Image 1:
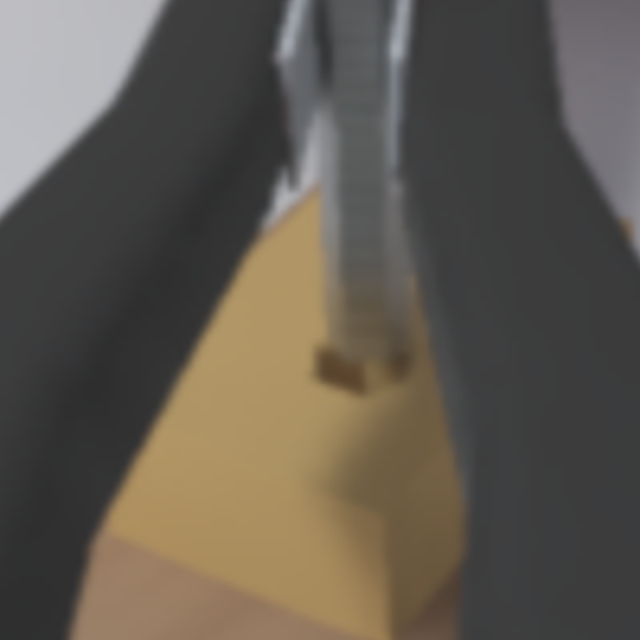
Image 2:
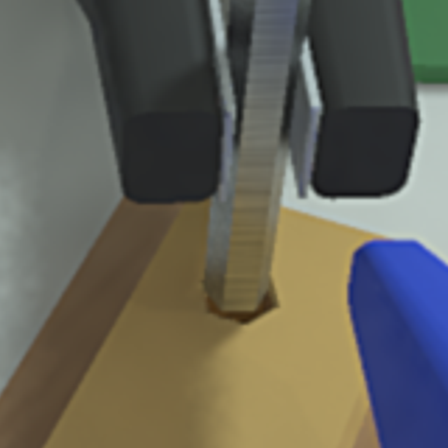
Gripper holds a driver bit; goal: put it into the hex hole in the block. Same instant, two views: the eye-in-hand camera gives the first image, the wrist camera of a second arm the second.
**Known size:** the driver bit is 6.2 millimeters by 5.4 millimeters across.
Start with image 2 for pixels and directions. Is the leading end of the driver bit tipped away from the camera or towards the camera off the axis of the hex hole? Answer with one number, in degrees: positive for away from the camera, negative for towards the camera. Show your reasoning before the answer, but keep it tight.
If it were straight, the driver bit would be seen about 43° from end-on
It's seen about 40° from end-on
Its top leans 43 - 40 = 3° towards the camera, so its leading end points away from the camera
=> 3
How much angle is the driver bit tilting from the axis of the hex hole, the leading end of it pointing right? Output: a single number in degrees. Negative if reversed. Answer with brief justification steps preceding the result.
Leading end at [235, 291]
30 mm back along its center line: [264, 47]
If it were straight, that would be at [261, 37]
The difference has a component of 3.8 px right
At about 12.74 px/mm, that's 3.8 / 12.74 = 0.3 mm
Its top leans asin(0.3 / 30) = 1° that way, so its leading end points left
=> -1
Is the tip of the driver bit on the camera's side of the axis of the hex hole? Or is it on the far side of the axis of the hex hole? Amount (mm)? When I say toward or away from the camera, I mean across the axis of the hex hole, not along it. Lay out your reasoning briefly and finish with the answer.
Image 2: leading end at [235, 291], hex hole at [239, 294]
Image 1: leading end at [370, 343], hex hole at [362, 360]
Let g be the gap along the axis, d the offset away from image 2's camera, and s the offset to the right in image 2
s ≈ -0.4 mm
In image 2 it looks 0.3 mm out along the axis: 0.67 g + 0.74 d = 0.3
In image 1 it looks 1.2 mm out along the axis: 0.78 g - 0.6 d + 0.18 s = 1.2
Solving: g = 1.1 mm, d = -0.6 mm
=> 0.6 mm to the camera's side
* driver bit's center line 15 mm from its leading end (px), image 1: [363, 159]
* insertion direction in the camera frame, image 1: [-0.02, 0.87, 0.49]
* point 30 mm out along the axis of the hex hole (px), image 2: [266, 43]
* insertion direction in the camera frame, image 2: [0.02, 0.68, 0.73]
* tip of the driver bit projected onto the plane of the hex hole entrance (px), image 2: [234, 299]
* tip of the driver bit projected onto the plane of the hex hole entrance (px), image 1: [370, 355]
